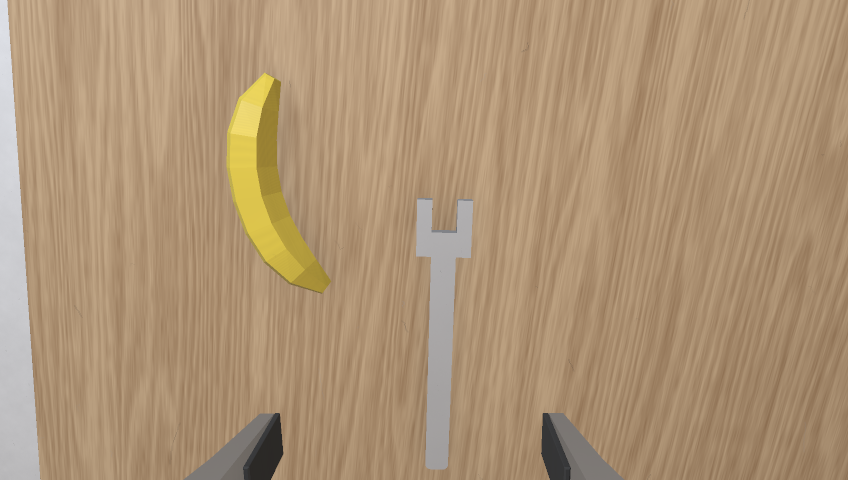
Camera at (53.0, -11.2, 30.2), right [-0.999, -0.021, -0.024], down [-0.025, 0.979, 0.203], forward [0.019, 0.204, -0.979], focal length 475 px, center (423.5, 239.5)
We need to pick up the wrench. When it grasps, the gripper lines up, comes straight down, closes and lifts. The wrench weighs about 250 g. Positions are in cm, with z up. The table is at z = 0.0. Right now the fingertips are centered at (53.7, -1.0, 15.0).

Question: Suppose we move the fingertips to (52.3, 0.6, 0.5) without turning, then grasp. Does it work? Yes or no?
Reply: Yes

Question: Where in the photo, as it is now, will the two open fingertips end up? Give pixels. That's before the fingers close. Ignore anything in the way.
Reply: (372, 324) and (513, 323)

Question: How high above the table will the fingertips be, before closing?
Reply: 0.5 cm

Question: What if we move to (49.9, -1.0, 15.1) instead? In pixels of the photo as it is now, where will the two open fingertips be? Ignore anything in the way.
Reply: (384, 438) and (648, 438)
